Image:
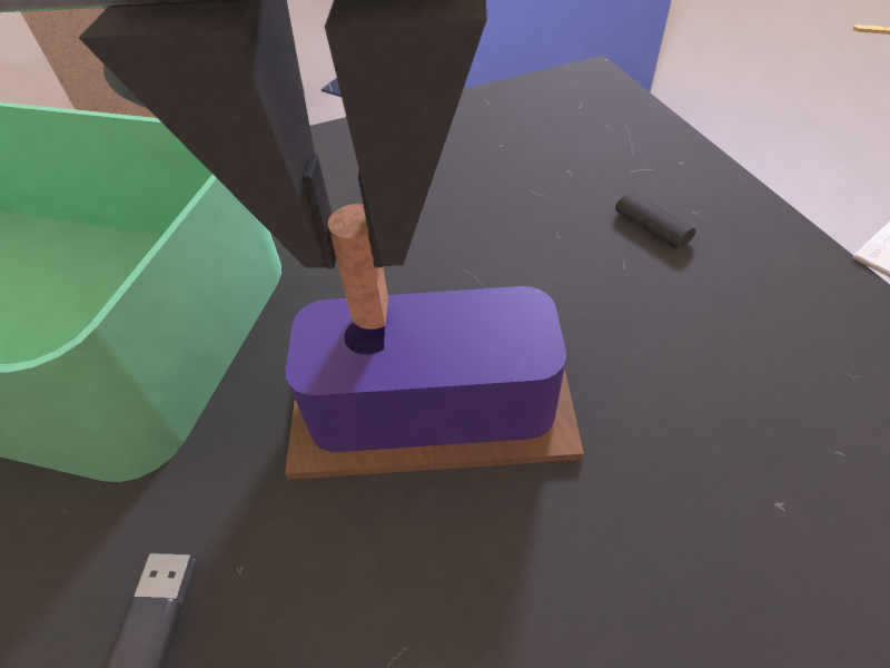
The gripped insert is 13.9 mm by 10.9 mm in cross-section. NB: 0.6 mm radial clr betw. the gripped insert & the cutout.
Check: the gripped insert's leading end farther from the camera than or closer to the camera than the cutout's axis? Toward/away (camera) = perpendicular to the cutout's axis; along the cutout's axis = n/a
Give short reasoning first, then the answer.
Leading end at [373, 311], cutout at [369, 334]
Gap along the axis ≈ 2.9 mm
Pushed straight in, it lands at [374, 317]
Its miss has a component of 15.3 px farther from the camera
Scale that way ≈ 2.48 px/mm
Offset = 15.3 / 2.48 = 6.2 mm
Final answer: Farther
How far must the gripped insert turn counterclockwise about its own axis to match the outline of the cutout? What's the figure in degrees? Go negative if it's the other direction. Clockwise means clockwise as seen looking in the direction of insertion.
+4
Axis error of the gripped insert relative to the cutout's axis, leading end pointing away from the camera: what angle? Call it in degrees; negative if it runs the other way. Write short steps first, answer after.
If it were straight, the gripped insert would be seen about 43° from end-on
It's seen about 44° from end-on
Its rear end leans 44 - 43 = 1° farther from the camera, so its leading end points closer to the camera
Final answer: -1
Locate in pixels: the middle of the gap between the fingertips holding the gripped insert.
[356, 256]
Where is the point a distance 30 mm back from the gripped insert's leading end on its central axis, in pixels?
[357, 234]
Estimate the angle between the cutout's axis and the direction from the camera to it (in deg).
41°
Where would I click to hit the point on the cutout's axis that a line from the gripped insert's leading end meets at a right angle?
[368, 328]
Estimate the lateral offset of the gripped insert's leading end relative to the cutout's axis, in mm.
6.7 mm
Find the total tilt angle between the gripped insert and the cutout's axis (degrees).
1°
